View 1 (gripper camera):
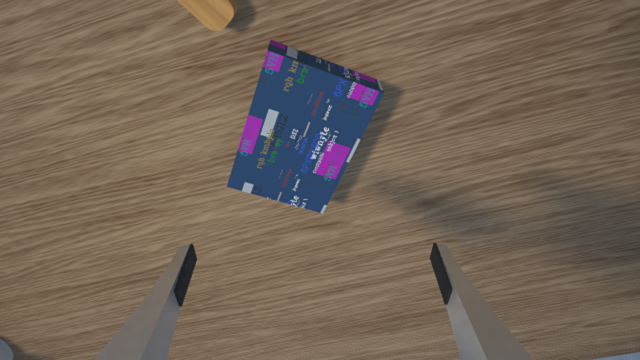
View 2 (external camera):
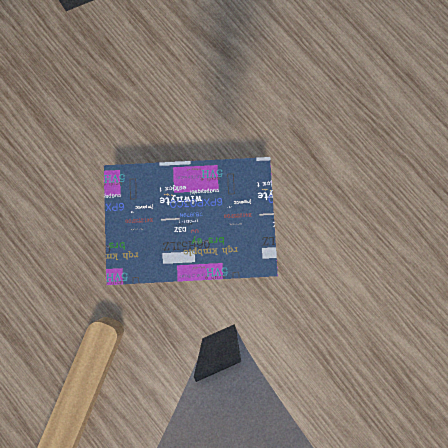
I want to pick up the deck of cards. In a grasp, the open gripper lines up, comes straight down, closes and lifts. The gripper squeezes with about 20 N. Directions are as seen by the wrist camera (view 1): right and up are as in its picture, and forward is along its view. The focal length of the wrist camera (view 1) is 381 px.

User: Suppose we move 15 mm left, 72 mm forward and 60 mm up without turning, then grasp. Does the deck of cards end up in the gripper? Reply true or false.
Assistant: true
